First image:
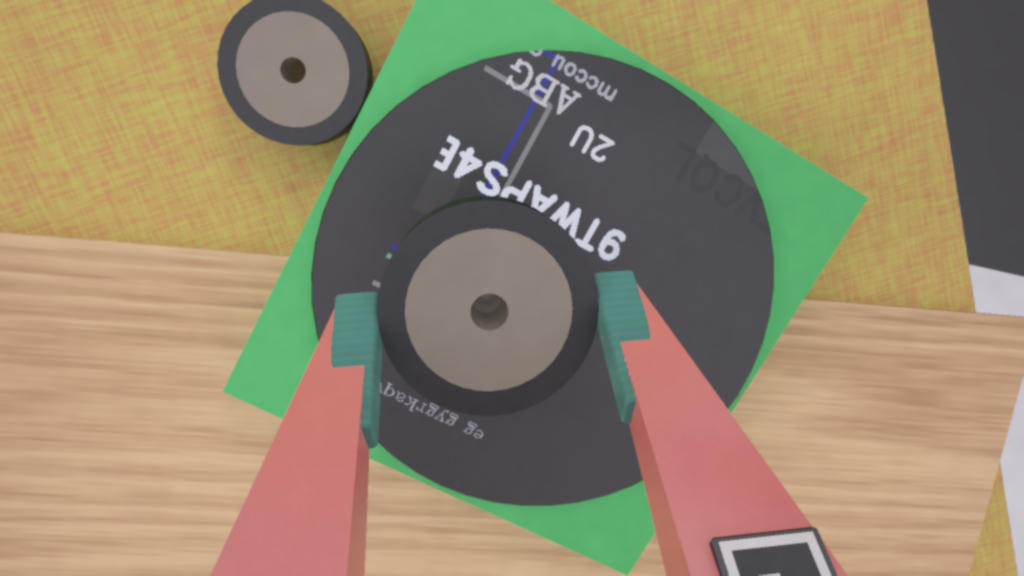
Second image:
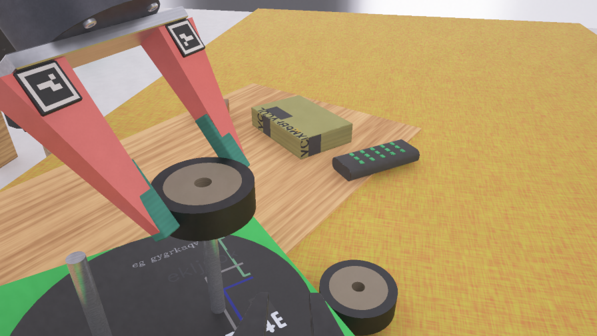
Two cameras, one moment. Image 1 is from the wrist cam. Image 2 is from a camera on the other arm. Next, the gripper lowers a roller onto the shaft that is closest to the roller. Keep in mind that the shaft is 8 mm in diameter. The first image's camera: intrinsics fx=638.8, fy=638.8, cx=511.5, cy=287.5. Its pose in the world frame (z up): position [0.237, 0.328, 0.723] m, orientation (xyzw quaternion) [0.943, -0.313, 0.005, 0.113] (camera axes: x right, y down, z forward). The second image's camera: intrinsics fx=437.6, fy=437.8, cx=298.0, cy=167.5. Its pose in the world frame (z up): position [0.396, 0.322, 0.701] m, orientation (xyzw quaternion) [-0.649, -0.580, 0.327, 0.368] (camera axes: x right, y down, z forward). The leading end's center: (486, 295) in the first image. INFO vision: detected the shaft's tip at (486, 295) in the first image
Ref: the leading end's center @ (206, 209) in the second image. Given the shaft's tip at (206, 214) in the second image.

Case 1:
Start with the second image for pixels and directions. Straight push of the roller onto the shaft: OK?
No. Move the roller 0.5 mm to the left. Then push it straight on.
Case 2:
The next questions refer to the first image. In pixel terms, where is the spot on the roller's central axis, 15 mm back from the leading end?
(489, 311)
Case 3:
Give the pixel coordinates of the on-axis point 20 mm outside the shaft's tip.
(490, 316)
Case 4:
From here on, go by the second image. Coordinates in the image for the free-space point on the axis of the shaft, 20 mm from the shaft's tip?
(201, 180)
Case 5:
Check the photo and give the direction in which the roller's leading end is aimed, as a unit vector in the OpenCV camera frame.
[0.00, 0.86, 0.52]
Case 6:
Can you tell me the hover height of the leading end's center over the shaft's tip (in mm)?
3.0 mm
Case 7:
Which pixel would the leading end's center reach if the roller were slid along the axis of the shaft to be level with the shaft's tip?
(207, 214)
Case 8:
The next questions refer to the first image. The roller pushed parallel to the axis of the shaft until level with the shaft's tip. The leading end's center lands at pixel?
(485, 293)
